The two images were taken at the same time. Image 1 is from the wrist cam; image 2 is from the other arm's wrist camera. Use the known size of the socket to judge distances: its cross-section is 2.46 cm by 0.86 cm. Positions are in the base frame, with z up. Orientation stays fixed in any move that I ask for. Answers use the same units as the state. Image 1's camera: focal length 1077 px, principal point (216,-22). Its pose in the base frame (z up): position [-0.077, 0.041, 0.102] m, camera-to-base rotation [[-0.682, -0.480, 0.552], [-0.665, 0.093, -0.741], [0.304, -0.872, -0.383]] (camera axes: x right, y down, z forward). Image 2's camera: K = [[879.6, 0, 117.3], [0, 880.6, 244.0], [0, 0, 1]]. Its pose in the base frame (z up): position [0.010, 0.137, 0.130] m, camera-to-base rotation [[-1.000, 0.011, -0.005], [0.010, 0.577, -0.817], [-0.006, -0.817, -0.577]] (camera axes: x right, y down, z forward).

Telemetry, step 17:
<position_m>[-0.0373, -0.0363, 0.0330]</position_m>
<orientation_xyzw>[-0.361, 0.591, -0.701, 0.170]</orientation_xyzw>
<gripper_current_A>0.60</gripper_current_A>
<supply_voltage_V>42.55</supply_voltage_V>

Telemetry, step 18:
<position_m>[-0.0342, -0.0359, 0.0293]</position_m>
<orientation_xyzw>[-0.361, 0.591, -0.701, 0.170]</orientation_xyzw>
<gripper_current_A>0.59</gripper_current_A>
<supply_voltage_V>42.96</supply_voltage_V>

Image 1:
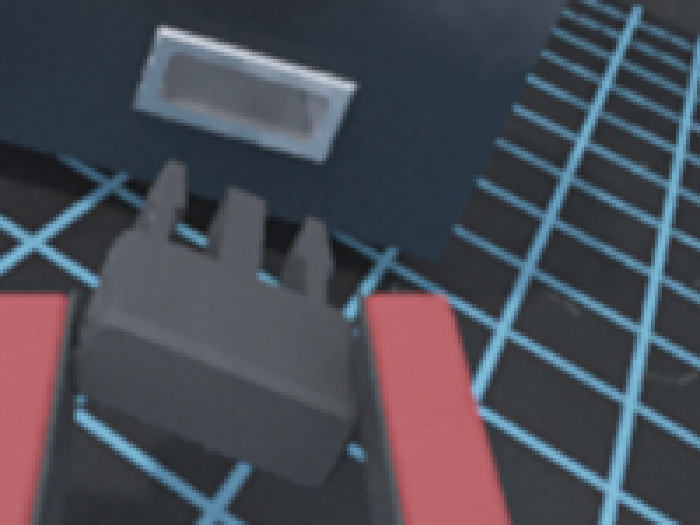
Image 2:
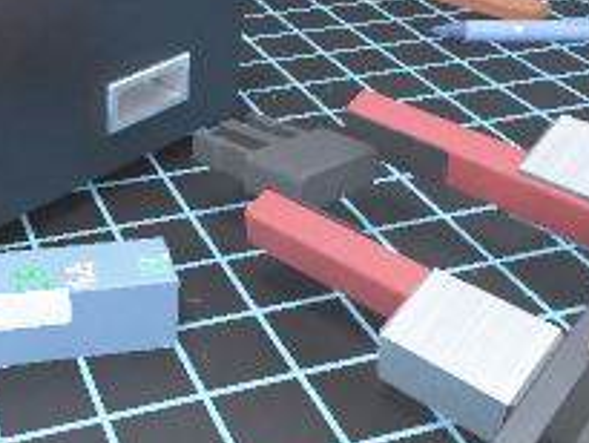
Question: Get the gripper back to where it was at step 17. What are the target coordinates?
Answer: [-0.0373, -0.0363, 0.0330]
